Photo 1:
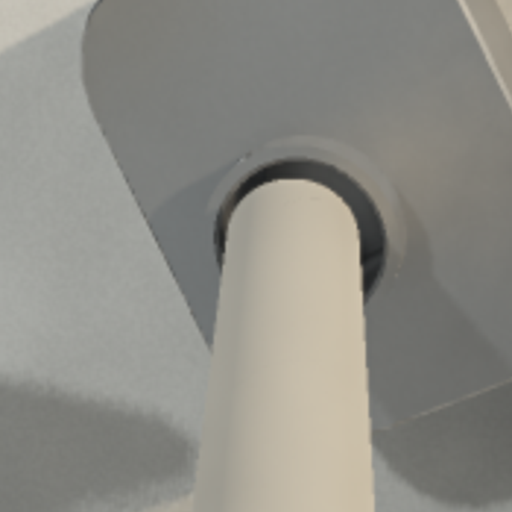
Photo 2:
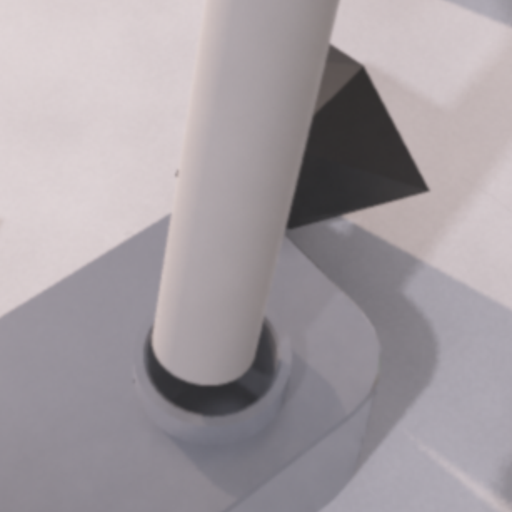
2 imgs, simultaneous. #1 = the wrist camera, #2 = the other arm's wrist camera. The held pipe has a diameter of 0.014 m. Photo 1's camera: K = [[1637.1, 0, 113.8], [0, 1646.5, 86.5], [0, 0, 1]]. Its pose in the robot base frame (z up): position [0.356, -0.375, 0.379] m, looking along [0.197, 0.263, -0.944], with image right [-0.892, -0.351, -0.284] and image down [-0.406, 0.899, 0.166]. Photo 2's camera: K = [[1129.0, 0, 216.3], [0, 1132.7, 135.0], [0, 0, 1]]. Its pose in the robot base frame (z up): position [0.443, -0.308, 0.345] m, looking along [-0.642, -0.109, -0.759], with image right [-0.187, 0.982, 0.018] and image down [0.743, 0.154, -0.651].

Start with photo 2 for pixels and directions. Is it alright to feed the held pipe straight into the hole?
No. Tilt the held pipe's tail end 7° left and 11° toward the camera, pivoting on its tip. Then slide it straight in.
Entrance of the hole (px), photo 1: (299, 243)
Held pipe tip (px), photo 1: (292, 240)
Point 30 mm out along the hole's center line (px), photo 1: (241, 328)
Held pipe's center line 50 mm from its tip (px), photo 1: (283, 504)
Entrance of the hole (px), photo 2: (212, 353)
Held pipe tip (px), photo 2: (204, 343)
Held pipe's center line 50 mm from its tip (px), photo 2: (265, 33)
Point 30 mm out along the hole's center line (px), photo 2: (216, 223)
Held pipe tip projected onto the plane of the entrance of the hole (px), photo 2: (203, 355)
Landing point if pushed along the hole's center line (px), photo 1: (298, 232)
